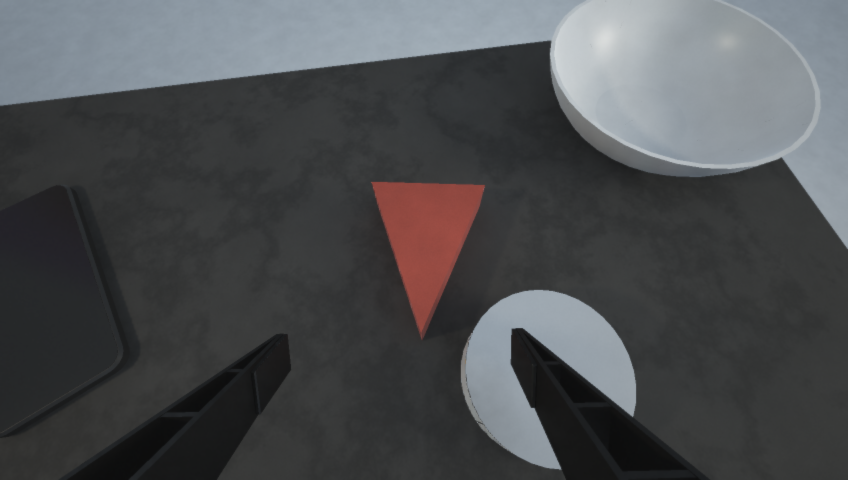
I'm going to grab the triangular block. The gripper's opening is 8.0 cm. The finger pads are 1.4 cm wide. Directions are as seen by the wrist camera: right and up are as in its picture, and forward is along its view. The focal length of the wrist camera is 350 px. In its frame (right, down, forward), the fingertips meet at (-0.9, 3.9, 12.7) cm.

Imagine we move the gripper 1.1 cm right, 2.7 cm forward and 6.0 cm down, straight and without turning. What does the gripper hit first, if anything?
Nothing

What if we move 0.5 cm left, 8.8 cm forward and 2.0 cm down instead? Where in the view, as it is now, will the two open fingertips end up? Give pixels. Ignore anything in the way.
(336, 338) and (466, 335)

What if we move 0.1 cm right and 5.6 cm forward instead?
(333, 317) and (486, 313)

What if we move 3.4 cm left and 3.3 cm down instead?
(194, 441) and (415, 436)

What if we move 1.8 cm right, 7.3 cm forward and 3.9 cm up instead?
(370, 243) and (510, 239)

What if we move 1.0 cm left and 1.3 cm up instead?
(261, 314) and (481, 308)

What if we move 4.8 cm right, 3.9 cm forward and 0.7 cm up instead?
(422, 310) and (590, 306)

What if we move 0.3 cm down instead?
(289, 359) and (510, 354)
